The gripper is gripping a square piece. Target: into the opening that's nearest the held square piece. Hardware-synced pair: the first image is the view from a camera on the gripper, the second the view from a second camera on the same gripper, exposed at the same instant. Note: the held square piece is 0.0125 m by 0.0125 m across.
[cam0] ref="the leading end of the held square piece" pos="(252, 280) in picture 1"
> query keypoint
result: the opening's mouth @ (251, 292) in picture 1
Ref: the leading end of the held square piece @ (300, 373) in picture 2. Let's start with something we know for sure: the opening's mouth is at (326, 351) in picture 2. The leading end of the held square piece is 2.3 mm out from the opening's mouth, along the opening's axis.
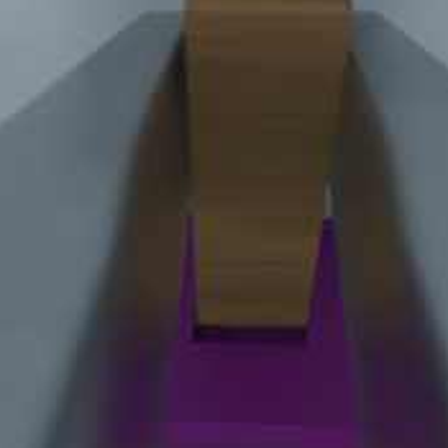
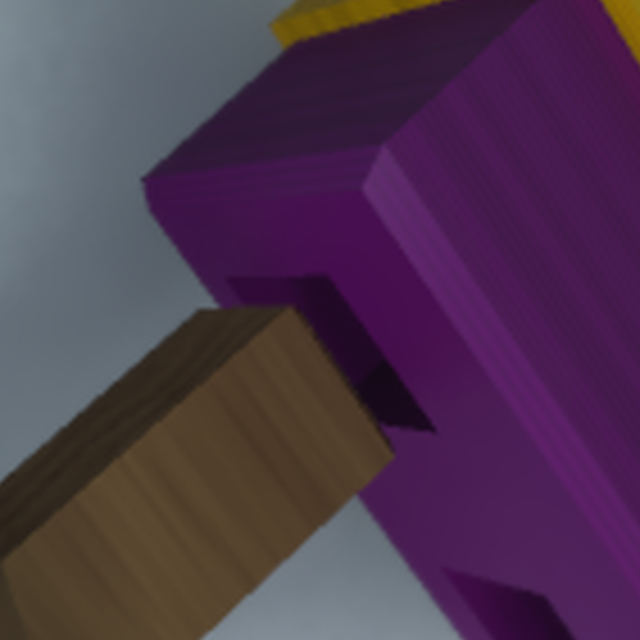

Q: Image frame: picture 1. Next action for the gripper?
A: Roll the square piece 2° clockwise, as seen from its rear end. Then guide it straight in.
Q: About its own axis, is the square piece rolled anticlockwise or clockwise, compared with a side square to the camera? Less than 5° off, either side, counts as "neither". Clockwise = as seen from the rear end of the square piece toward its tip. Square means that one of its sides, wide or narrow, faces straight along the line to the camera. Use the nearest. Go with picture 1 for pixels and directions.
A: neither
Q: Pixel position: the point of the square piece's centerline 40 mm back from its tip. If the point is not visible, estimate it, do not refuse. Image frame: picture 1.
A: (264, 36)
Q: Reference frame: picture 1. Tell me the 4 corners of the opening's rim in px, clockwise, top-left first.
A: (202, 244), (306, 247), (306, 346), (192, 341)
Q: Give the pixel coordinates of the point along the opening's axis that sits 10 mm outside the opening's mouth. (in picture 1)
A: (251, 247)
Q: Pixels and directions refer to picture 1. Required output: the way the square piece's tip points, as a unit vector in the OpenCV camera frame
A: [-0.03, 0.68, 0.73]
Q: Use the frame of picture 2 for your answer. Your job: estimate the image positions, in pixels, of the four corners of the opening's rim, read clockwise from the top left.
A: (223, 276), (328, 275), (439, 433), (324, 416)
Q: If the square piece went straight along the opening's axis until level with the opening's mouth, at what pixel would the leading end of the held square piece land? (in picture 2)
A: (323, 350)
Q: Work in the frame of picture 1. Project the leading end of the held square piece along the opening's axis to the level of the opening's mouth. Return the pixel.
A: (252, 290)
